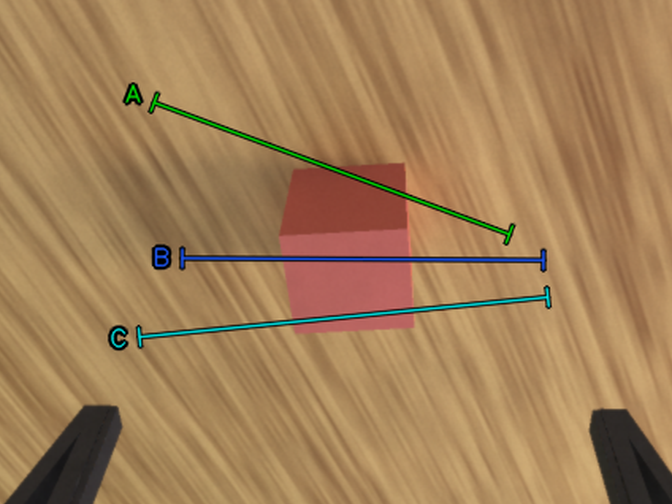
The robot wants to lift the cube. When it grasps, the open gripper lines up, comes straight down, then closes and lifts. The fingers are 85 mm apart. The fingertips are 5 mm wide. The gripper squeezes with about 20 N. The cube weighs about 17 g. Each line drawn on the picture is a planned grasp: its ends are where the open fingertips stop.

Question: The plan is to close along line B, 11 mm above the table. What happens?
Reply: It's held firmly, and lifts cleanly.
